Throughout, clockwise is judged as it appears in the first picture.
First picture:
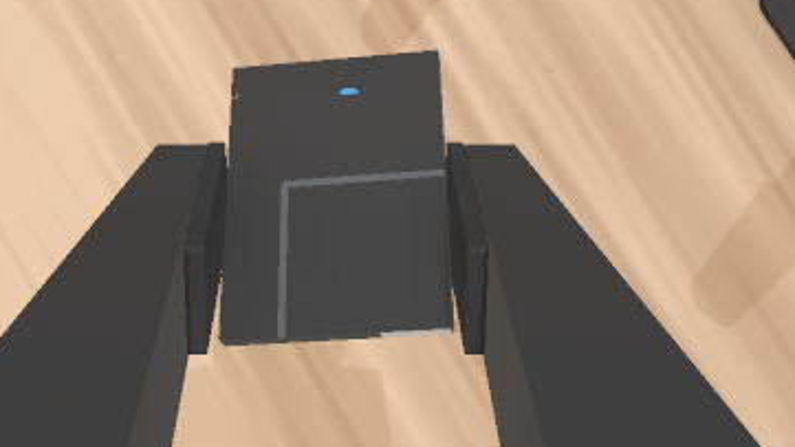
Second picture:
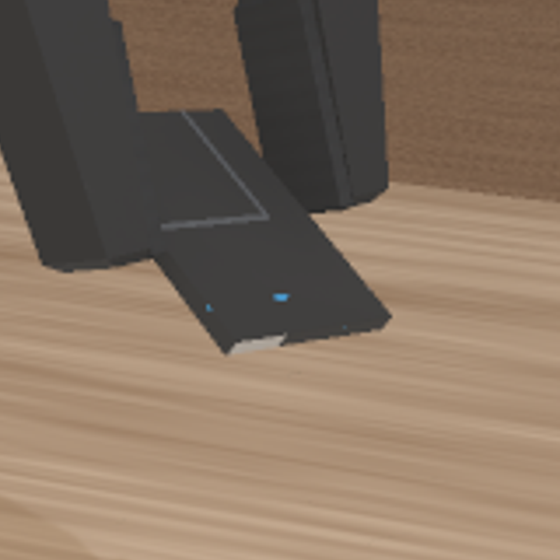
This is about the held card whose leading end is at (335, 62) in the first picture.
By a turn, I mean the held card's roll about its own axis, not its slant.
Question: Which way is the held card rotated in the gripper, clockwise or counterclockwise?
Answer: counterclockwise
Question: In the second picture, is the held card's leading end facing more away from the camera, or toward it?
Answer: toward
